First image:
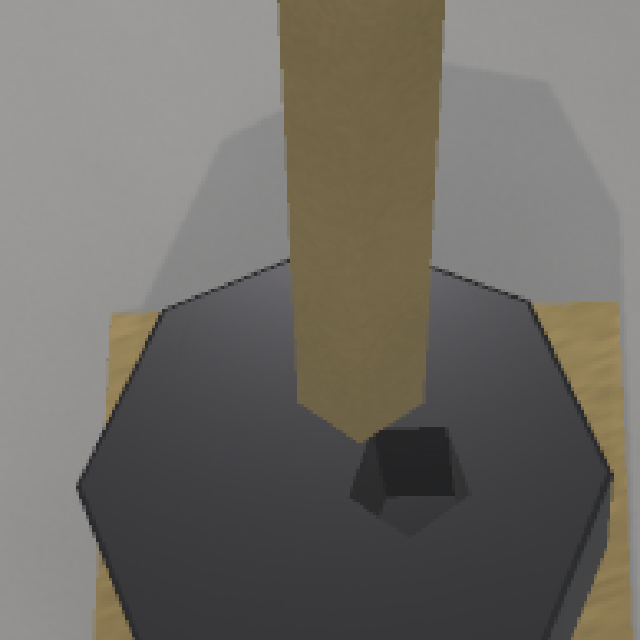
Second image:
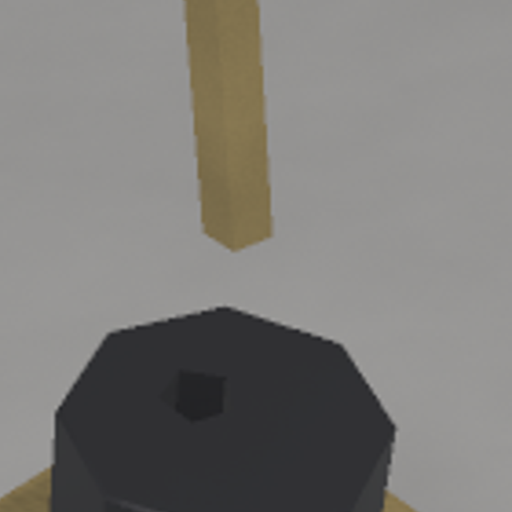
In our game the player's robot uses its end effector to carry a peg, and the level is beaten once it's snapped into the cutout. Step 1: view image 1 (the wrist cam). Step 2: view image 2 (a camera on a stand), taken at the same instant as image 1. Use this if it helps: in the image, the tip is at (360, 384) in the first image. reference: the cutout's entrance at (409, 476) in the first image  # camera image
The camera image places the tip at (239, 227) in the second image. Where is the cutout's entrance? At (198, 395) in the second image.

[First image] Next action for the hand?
Tilt the peg's tail end 5° left and 6° toward the camera, pivoting on its tip. Move the peg 2.8 mm right and 2.4 mm away from the camera. Then guide it straight in.
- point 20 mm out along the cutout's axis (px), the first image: (397, 410)
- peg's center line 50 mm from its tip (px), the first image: (361, 47)
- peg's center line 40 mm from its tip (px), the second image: (224, 20)
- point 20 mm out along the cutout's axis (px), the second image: (207, 301)
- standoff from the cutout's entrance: 35.0 mm
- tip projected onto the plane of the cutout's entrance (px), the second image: (220, 394)
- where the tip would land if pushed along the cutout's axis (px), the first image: (386, 504)
